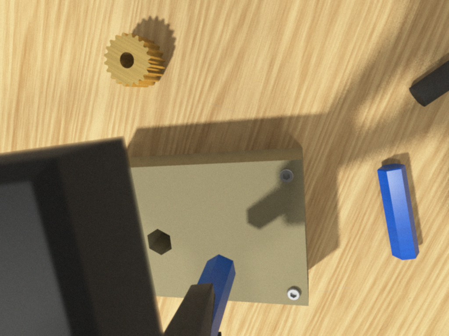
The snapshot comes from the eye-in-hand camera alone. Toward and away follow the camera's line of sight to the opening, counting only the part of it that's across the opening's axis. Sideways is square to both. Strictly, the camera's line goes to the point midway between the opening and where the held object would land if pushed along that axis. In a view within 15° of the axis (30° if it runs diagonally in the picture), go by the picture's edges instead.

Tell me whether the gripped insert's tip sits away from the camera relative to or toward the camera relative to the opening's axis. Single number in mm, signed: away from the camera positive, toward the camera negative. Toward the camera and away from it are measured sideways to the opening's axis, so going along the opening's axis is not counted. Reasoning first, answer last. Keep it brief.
Tip at [221, 266], opening at [159, 242]
Gap along the axis ≈ 20.1 mm
Pushed straight in, it lands at [234, 240]
Its miss has a component of 47.2 px toward the camera
Scale that way ≈ 2.15 px/mm
Offset = 47.2 / 2.15 = 22.0 mm
Final answer: -22.0
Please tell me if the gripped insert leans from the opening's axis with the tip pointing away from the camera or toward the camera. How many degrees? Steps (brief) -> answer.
Tip at [221, 266]
10 mm back along its center line: [214, 286]
If it were straight, that would be at [213, 282]
The difference has a component of 2.8 px away from the camera
At about 2.78 px/mm, that's 2.8 / 2.78 = 1.0 mm
Its back end leans asin(1.0 / 10) = 6° that way, so its tip points toward the camera
Final answer: 6° toward
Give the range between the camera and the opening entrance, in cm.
14.2 cm
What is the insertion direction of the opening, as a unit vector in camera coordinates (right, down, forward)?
[0.24, -0.22, 0.95]
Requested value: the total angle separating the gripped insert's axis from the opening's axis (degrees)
8
